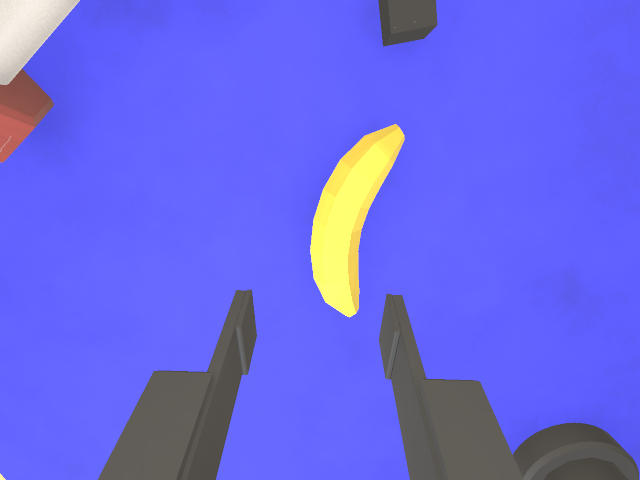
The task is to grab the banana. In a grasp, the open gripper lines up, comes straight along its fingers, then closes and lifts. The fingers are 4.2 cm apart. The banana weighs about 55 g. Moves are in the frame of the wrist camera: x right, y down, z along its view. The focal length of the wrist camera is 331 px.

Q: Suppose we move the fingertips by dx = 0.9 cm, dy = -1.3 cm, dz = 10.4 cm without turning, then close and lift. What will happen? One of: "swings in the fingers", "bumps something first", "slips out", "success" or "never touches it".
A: success

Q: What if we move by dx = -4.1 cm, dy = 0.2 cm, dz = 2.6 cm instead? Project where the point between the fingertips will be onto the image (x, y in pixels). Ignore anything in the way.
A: (219, 304)

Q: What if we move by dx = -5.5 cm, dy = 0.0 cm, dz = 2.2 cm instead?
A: (179, 302)

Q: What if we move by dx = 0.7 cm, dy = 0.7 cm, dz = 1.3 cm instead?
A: (337, 326)
